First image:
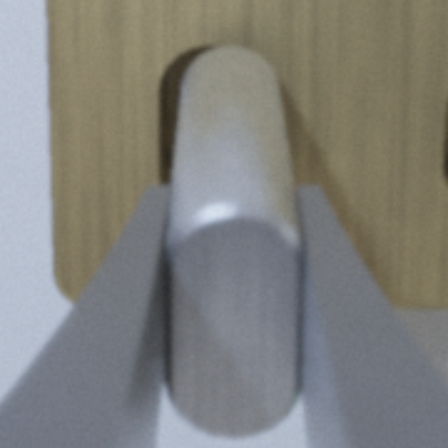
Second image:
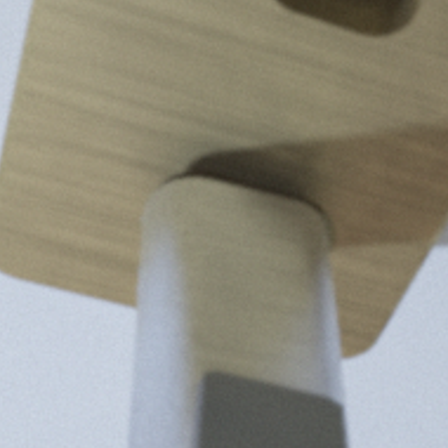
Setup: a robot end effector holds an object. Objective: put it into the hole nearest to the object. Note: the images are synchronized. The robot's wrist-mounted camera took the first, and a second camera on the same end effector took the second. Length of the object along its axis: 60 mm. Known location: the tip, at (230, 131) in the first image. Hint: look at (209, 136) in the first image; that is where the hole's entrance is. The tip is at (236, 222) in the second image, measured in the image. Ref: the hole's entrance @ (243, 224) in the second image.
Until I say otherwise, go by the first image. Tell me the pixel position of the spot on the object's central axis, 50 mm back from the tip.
(233, 284)
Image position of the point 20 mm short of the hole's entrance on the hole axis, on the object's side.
(206, 176)
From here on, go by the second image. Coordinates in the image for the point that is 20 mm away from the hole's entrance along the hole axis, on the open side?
(236, 317)
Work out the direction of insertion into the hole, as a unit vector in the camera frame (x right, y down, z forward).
[0.00, -0.70, 0.72]
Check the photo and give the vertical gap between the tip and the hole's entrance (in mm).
3.8 mm
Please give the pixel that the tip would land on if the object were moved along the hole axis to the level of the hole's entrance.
(237, 206)
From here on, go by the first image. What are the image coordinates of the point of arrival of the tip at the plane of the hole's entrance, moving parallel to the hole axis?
(230, 124)
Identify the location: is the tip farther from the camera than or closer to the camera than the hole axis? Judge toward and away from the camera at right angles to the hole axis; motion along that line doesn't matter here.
Closer
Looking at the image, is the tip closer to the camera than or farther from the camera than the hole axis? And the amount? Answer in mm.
Closer, 2.1 mm
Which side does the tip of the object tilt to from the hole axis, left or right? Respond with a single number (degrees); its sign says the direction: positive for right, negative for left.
-1.0
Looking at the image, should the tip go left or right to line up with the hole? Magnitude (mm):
Left, 3.1 mm
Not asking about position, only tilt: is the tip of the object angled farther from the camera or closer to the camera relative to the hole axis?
Closer
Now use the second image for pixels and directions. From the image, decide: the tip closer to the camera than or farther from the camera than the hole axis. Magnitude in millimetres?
Closer, 3.6 mm
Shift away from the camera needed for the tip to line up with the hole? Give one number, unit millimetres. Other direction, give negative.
+3.6
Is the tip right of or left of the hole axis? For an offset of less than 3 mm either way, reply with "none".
none
